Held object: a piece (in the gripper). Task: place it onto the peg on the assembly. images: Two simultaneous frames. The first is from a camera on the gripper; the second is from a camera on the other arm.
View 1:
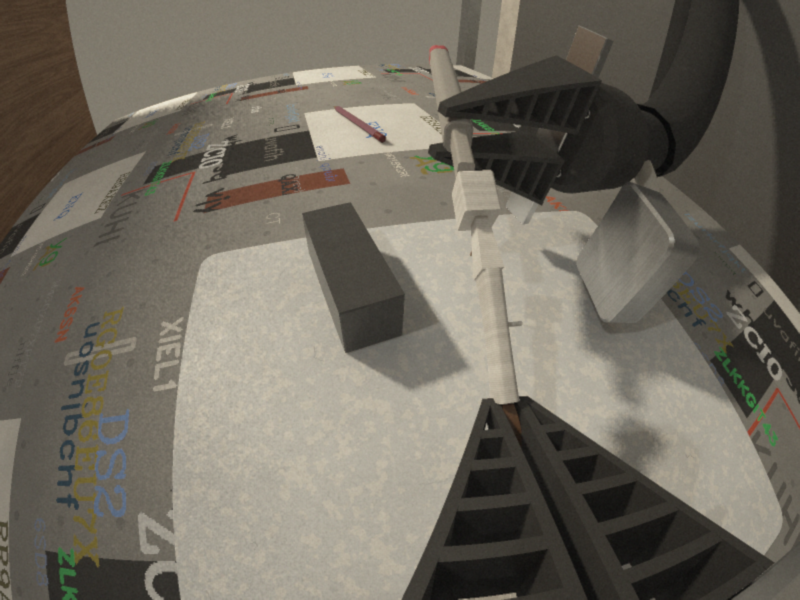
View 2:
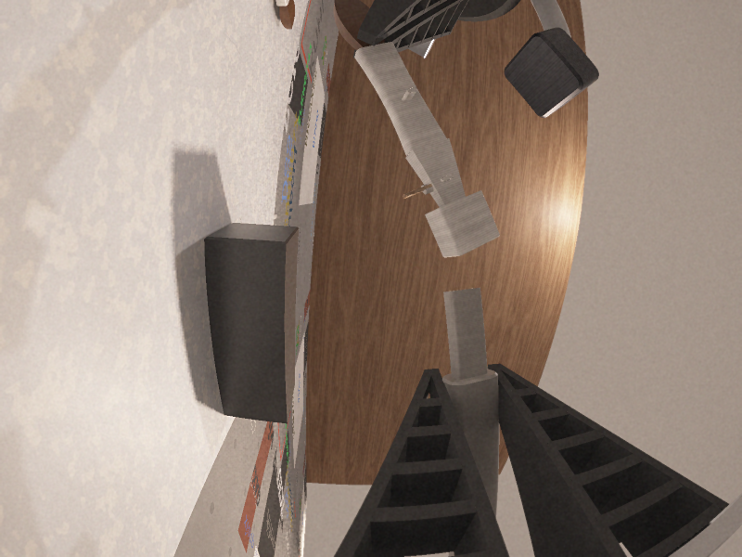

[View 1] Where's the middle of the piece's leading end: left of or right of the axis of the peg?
right
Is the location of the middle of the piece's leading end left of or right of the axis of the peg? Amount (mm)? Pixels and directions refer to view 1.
right, 1 mm
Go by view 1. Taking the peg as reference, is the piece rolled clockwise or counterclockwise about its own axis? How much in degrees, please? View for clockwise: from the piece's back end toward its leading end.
0 degrees
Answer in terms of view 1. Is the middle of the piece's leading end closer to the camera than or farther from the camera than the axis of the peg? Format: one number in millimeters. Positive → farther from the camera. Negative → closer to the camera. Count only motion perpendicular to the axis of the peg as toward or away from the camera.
-4
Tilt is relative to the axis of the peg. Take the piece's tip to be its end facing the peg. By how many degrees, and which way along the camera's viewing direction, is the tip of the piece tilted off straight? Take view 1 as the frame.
20° toward the camera
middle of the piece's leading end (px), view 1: (471, 182)
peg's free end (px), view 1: (465, 172)
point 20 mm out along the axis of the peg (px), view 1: (473, 216)
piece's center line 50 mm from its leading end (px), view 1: (499, 360)
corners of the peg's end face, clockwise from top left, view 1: (458, 161), (475, 162), (472, 183), (455, 182)
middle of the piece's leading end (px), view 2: (471, 247)
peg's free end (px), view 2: (461, 289)
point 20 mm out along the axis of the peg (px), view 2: (450, 210)
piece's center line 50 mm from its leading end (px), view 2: (390, 77)
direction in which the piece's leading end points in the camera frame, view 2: [0.41, 0.91, 0.10]
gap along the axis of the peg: 10 mm
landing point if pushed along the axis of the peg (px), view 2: (476, 287)
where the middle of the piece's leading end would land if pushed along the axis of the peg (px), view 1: (466, 162)
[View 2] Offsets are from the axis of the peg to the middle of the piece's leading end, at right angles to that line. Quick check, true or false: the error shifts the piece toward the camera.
False
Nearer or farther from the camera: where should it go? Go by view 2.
nearer
